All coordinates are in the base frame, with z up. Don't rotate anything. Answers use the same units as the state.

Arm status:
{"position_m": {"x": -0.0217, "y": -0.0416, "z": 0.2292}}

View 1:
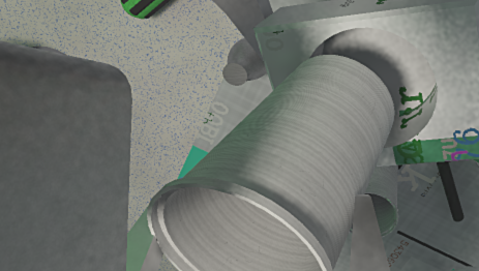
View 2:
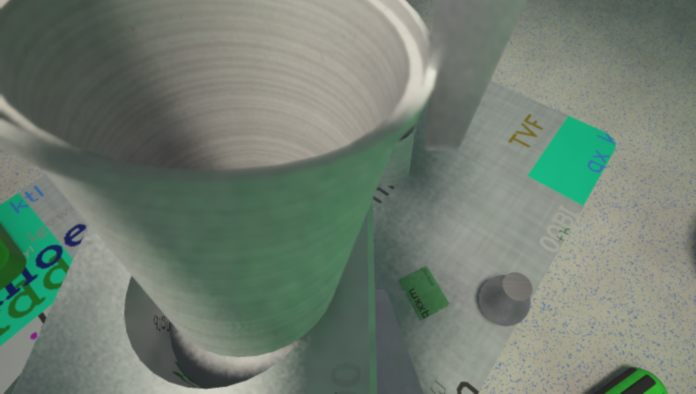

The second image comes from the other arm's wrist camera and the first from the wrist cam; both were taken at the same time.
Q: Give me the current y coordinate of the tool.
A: -0.0416 m
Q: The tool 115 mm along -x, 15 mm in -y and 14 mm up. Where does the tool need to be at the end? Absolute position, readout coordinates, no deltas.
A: {"x": -0.1367, "y": -0.0566, "z": 0.2432}
